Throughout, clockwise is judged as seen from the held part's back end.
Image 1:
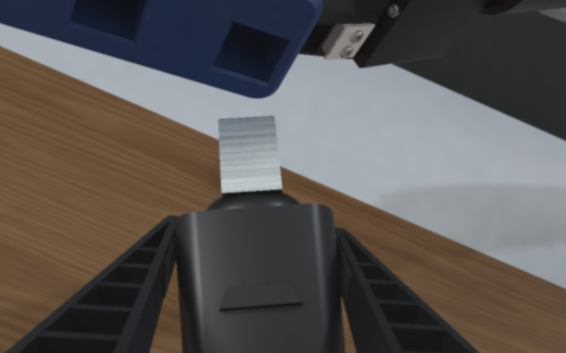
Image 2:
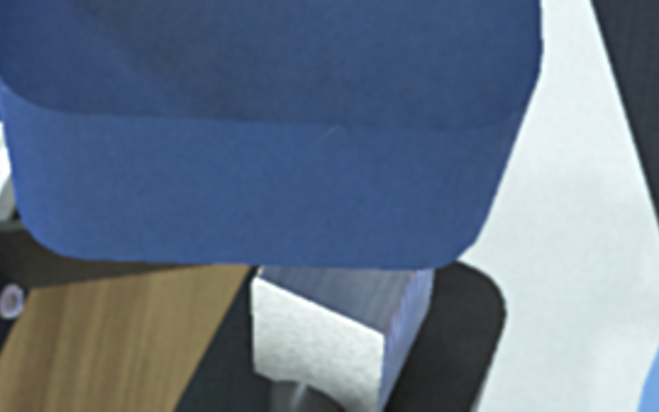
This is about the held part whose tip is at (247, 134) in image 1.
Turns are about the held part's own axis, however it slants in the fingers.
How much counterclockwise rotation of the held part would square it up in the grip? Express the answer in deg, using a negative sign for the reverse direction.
-5
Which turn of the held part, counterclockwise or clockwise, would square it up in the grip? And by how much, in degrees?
clockwise, 5°
